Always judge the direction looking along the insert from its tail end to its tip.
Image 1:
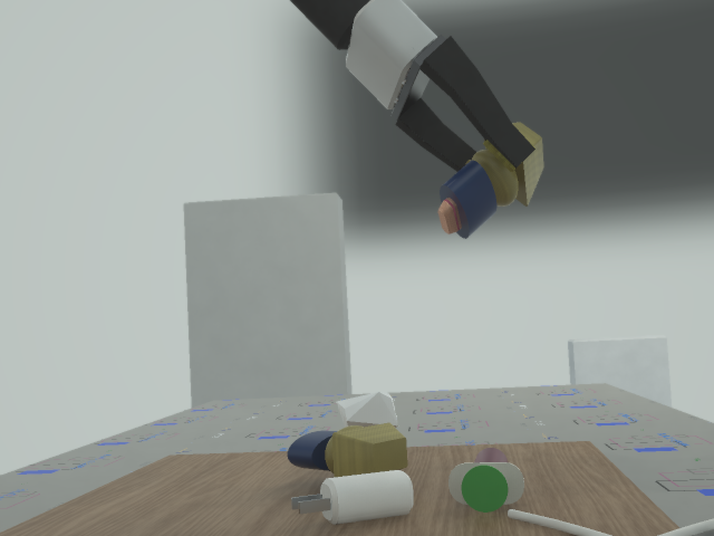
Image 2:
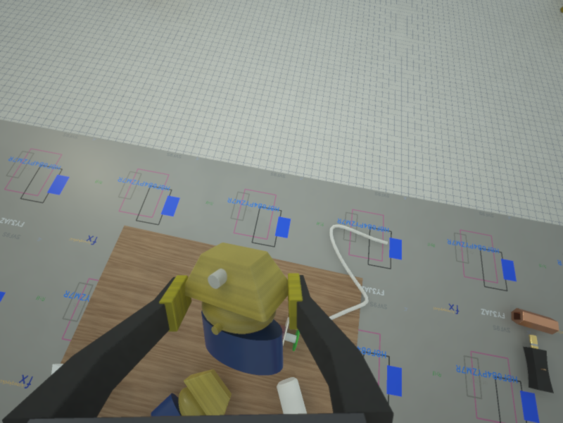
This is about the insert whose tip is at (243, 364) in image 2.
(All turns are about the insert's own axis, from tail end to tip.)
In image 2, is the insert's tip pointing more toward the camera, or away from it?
Away

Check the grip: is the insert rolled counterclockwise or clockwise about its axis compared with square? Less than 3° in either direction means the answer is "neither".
Clockwise
